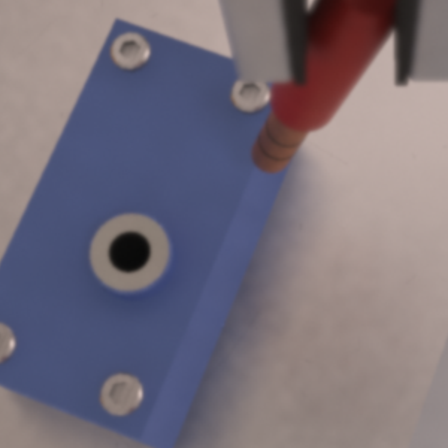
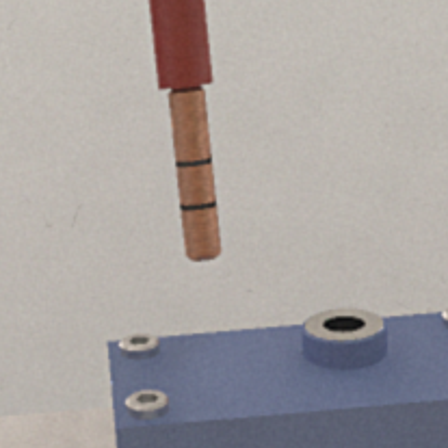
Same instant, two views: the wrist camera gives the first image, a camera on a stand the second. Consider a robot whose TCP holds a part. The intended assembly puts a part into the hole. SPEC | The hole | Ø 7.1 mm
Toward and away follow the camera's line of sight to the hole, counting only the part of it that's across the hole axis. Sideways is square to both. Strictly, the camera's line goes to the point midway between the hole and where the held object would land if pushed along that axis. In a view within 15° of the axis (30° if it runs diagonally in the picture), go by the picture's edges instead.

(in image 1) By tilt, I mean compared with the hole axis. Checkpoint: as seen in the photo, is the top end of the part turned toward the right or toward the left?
right
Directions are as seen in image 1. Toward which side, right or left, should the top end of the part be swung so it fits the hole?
left
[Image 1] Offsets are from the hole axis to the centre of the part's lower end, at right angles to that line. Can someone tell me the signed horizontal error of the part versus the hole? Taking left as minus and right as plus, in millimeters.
+27.0 mm
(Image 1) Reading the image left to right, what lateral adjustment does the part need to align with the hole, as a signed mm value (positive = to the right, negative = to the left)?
-27.0 mm
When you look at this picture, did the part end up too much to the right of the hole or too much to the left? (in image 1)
right
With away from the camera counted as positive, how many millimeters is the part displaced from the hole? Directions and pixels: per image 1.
3.1 mm
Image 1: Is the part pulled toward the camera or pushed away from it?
pushed
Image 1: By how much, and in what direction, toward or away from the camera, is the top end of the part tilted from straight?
8° toward the camera
